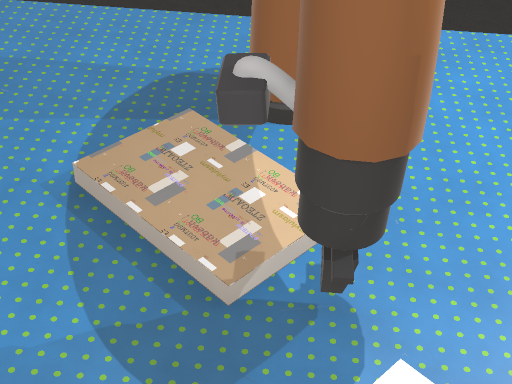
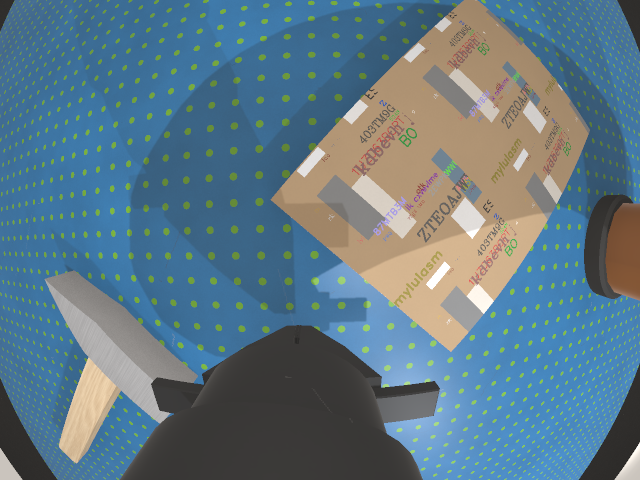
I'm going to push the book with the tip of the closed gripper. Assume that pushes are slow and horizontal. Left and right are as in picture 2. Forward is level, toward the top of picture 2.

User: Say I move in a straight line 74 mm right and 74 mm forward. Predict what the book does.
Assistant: It slides along with almost no turn.

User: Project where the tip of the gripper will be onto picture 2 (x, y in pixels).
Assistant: (442, 195)

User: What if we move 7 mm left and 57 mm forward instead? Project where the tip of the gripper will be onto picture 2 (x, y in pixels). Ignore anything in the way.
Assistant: (283, 228)

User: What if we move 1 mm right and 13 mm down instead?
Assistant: (301, 327)

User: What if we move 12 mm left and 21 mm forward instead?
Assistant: (275, 299)

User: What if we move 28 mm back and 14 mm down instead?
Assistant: (302, 367)

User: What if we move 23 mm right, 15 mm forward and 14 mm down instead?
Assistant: (341, 302)

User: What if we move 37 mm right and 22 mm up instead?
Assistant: (376, 355)
